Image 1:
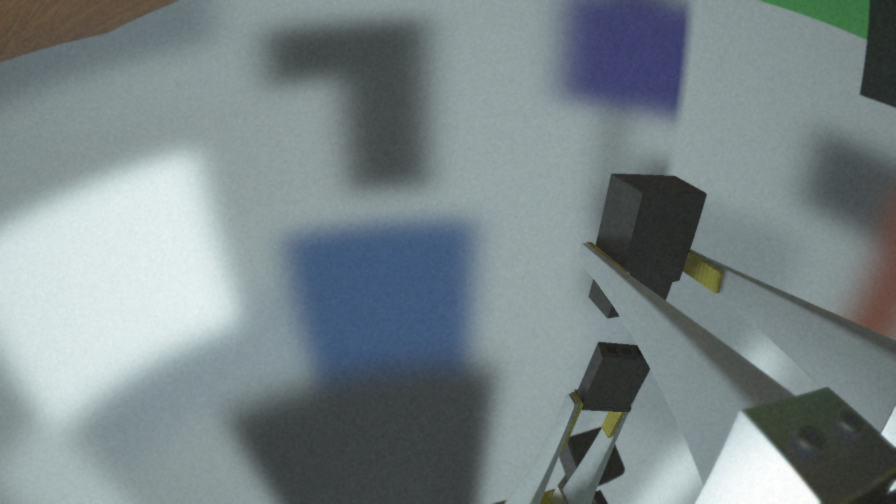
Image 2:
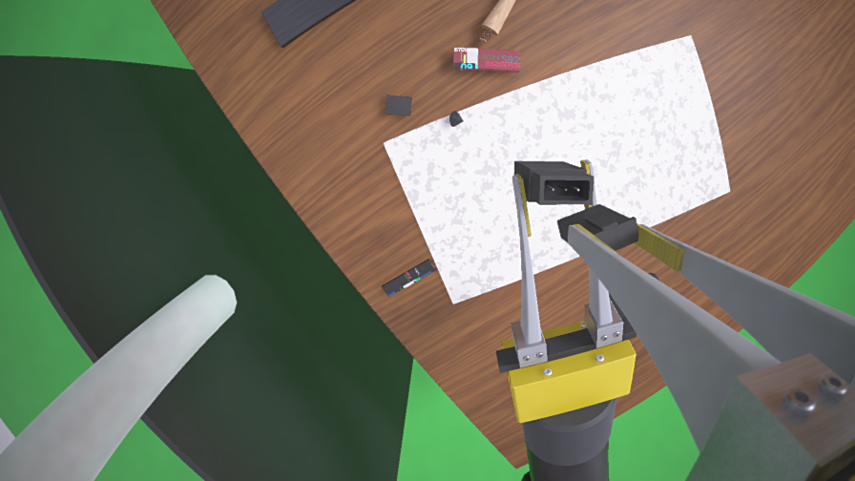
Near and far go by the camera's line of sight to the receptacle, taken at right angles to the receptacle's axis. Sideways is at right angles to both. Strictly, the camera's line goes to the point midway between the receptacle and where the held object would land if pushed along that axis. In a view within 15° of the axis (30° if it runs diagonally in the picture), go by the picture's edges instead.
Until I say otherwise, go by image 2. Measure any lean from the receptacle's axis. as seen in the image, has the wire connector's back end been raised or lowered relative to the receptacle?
it's been raised.
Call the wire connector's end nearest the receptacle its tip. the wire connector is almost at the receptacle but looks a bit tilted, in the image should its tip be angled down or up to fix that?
its tip should be angled up.
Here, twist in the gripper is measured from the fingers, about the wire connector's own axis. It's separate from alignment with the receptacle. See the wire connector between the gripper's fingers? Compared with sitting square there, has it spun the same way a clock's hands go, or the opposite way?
It has spun the opposite way to a clock's hands, by 19°.
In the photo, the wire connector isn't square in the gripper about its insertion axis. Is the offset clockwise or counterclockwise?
Counterclockwise
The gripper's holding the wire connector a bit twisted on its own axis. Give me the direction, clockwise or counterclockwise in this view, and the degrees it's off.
Counterclockwise, 19°
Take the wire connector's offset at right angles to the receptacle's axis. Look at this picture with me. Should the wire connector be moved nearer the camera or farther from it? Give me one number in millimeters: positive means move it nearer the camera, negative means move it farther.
+6 mm
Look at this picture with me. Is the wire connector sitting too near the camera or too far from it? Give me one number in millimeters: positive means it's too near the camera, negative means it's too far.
-6 mm
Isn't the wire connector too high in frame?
No
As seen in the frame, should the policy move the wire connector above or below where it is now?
Above
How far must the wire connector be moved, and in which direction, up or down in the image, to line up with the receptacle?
8 mm up
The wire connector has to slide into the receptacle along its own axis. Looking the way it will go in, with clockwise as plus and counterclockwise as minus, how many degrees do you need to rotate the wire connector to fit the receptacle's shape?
+19°
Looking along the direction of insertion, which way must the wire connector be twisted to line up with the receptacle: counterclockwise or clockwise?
clockwise
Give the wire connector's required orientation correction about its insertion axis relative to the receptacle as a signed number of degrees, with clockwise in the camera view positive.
19°
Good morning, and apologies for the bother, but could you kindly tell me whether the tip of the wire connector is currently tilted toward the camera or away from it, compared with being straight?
Toward
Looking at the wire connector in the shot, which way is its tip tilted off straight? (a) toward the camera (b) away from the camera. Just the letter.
a
